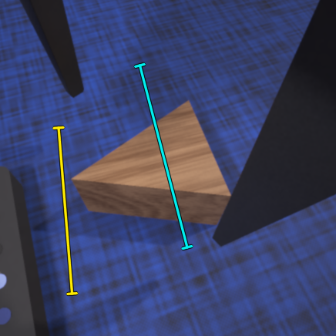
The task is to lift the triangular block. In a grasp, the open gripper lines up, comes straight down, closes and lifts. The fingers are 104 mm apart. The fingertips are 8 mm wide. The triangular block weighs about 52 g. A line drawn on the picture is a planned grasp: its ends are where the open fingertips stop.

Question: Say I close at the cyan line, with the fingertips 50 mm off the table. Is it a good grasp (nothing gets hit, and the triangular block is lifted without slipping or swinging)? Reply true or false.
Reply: false
